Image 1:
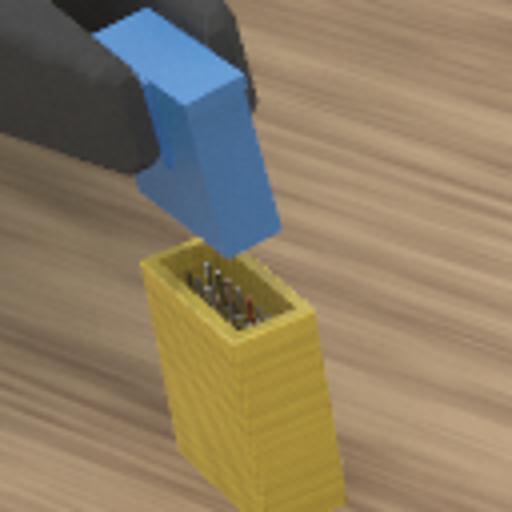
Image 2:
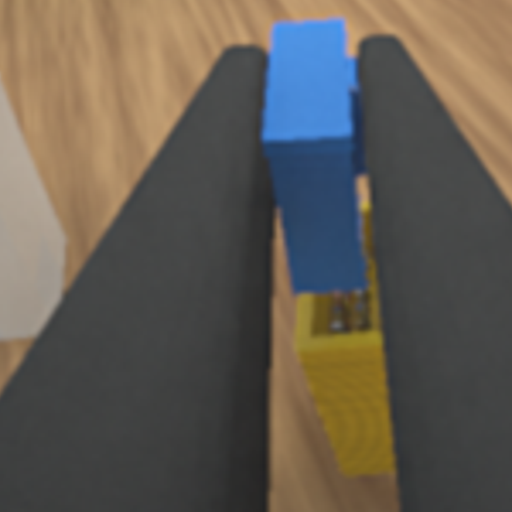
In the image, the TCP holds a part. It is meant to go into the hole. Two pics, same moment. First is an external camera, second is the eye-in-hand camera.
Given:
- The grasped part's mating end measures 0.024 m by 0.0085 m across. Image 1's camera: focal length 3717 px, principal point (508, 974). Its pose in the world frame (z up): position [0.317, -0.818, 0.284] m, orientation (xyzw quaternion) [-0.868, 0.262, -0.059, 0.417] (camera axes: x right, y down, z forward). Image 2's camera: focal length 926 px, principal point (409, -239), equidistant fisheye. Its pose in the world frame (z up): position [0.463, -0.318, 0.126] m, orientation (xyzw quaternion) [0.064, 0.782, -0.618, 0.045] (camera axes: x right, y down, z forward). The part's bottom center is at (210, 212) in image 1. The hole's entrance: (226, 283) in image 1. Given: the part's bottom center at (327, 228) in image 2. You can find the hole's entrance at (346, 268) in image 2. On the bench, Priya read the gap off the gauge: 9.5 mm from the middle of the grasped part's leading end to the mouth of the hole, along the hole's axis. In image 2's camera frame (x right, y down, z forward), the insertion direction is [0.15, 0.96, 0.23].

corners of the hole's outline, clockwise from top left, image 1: (157, 260), (214, 237), (296, 308), (238, 331)
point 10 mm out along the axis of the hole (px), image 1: (213, 216)
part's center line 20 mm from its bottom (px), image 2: (310, 100)
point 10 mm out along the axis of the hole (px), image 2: (331, 215)
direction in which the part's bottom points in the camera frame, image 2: [0.05, 0.97, 0.22]
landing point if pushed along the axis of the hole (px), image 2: (342, 279)
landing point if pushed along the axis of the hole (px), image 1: (222, 276)

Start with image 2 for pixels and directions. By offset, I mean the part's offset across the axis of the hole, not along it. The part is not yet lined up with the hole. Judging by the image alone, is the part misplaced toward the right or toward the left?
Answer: Toward the left

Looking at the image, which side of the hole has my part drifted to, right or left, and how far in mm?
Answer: Left, 0.9 mm

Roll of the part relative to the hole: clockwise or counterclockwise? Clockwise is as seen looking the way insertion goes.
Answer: counterclockwise

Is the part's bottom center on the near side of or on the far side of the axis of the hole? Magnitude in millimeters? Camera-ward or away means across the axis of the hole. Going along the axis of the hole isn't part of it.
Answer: near side, 1.9 mm

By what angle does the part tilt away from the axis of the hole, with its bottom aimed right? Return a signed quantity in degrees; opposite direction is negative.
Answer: -5.5

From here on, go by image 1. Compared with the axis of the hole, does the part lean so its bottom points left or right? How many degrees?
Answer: right, 4.8°
